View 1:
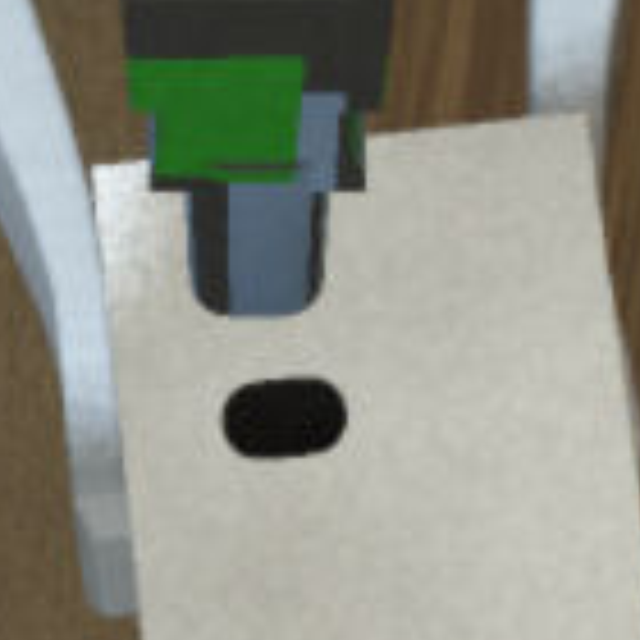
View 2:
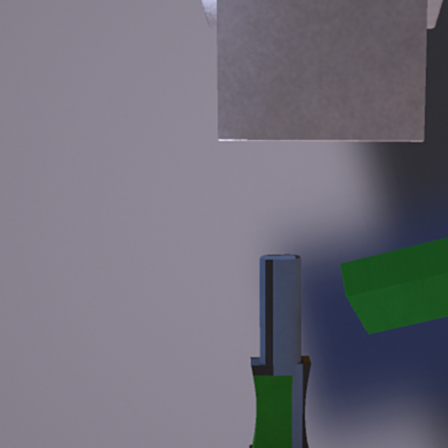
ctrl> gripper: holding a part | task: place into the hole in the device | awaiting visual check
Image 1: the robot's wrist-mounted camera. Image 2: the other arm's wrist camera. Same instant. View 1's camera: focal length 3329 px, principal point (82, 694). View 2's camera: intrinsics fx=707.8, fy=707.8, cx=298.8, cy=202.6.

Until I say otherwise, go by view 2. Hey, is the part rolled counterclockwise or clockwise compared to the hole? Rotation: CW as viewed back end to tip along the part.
clockwise

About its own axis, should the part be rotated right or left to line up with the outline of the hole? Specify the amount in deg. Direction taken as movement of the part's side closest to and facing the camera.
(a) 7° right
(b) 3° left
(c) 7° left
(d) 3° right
c

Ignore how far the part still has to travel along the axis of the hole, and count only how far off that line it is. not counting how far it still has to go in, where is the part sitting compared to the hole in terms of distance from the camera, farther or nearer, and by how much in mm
nearer, 1.5 mm

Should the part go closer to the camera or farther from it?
Farther

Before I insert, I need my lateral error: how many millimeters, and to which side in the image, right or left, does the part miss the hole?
1.4 mm, left

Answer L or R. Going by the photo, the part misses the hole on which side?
L
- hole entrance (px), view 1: (284, 418)
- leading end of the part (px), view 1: (256, 277)
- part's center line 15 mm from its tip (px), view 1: (257, 159)
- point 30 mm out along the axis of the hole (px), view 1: (291, 215)
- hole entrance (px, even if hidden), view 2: (289, 137)
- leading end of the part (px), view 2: (280, 256)
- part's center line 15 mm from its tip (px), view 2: (280, 353)
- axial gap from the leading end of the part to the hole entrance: 17.7 mm
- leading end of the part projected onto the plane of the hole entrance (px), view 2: (280, 137)
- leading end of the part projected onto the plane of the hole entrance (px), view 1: (255, 391)
